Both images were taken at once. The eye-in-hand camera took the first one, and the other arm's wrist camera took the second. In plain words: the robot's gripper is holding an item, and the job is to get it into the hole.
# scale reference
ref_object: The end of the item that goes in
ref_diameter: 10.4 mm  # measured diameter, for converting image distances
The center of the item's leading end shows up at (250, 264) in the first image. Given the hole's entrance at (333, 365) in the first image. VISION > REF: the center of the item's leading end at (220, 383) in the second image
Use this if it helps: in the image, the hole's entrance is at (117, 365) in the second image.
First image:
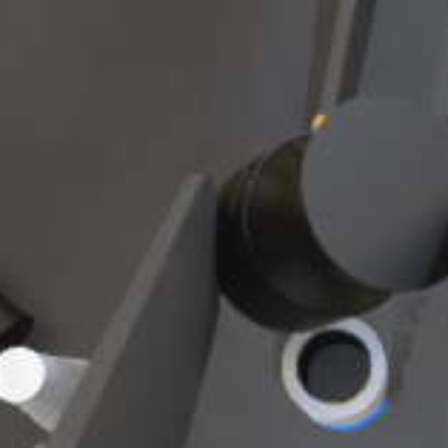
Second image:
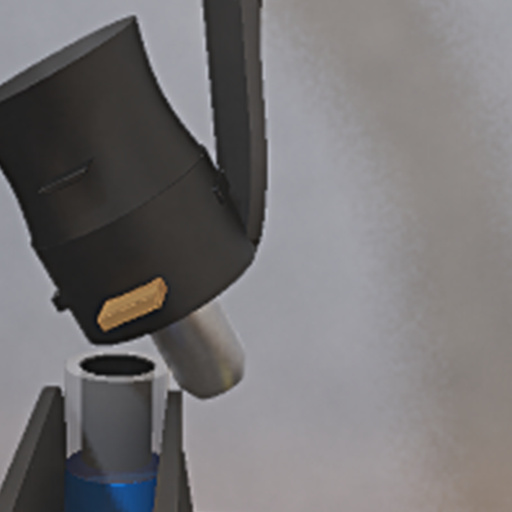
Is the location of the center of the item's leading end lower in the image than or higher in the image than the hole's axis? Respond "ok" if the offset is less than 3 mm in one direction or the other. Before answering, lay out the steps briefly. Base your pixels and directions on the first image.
Tip at (250, 264), hole at (333, 365)
Gap along the axis ≈ 2.1 mm
Pushed straight in, it lands at (252, 267)
Its miss has a component of 99.0 px toward the top of the picture
Scale that way ≈ 6.53 px/mm
Offset = 99.0 / 6.53 = 15.2 mm
So: higher
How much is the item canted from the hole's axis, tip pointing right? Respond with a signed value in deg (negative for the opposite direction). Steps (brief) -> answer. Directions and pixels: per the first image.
Tip at (250, 264)
30 mm back along its center line: (335, 221)
If it were straight, that would be at (218, 217)
The difference has a component of 113.5 px right
At about 7.63 px/mm, that's 113.5 / 7.63 = 14.9 mm
Its tail end leans asin(14.9 / 30) = 30° that way, so its tip points left
So: -30
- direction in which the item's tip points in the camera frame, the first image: [-0.49, 0.21, 0.85]
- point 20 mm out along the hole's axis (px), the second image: (118, 229)
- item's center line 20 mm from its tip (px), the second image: (151, 257)
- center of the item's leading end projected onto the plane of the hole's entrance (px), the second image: (219, 397)
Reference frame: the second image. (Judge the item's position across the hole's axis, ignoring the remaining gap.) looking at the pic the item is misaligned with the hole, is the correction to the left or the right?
to the left
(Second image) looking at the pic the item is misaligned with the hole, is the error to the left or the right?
to the right
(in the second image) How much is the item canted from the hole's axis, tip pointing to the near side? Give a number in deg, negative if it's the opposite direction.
-5
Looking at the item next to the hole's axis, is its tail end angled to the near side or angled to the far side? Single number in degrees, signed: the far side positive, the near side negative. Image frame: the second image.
-5
